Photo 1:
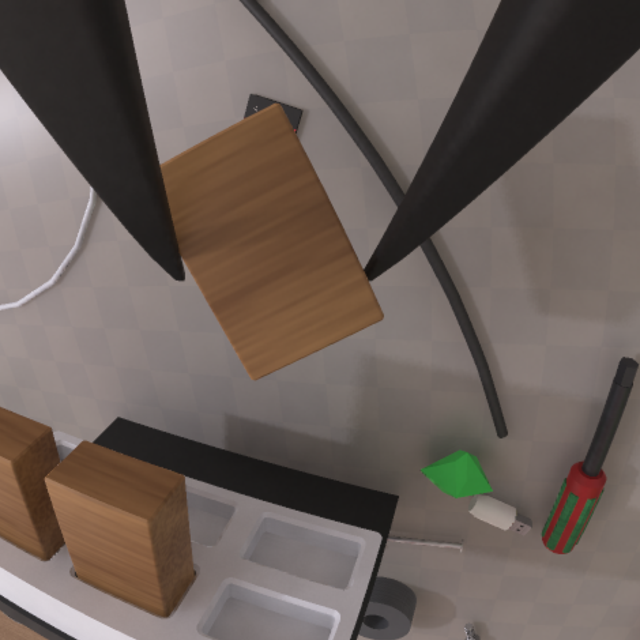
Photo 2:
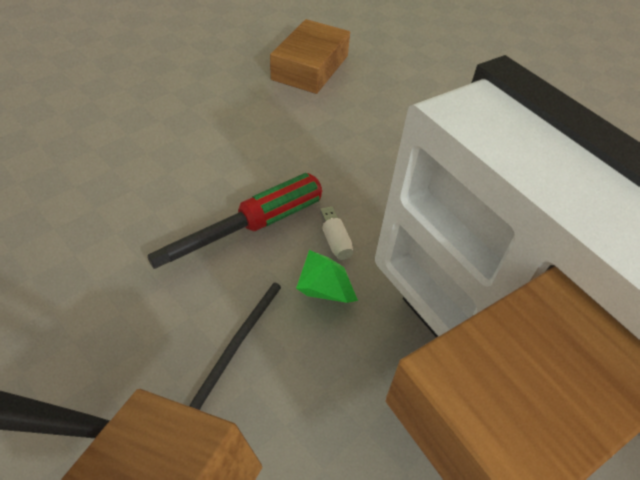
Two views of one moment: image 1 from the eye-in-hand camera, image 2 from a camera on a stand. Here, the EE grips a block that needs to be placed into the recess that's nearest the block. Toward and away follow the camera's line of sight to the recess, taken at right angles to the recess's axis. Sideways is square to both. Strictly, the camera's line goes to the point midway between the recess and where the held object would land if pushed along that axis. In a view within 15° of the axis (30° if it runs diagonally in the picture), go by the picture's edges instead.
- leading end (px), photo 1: (314,337)
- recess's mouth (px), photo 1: (303,549)
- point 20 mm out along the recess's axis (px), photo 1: (307,518)
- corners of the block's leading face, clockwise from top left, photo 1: (255,352), (368,297), (383,319), (255,380)
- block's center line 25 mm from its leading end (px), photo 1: (278,267)
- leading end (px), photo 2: (199,425)
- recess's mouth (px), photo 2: (426,283)
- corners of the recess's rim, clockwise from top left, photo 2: (396,224), (474,306), (455,342), (386,264)
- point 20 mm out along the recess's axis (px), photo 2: (386,304)
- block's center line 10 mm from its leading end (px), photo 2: (179,452)
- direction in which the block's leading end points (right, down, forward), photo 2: [0.46, -0.63, 0.63]
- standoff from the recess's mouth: 100.2 mm
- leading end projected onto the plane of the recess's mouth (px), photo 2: (432,294)
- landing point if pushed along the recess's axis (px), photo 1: (294,542)
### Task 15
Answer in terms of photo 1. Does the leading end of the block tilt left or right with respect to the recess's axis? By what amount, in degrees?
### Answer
right, 29°
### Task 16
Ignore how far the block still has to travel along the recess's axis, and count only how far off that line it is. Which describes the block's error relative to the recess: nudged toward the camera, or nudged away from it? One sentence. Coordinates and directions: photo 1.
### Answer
It's nudged away from the camera.
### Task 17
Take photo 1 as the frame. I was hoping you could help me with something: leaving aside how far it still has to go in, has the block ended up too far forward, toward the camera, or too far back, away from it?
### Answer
back
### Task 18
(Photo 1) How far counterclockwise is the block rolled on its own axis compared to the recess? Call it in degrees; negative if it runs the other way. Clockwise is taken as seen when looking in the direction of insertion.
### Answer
+24
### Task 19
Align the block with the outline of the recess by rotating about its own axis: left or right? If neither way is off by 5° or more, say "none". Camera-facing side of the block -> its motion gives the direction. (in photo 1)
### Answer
left
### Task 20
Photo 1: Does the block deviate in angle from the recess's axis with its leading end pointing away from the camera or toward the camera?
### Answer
toward
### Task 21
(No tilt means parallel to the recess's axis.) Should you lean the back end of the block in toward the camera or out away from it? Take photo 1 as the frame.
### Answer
toward
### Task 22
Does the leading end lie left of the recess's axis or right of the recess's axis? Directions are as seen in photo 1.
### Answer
left
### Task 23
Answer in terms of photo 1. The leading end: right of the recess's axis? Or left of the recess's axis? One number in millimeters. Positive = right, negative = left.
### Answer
-4.2
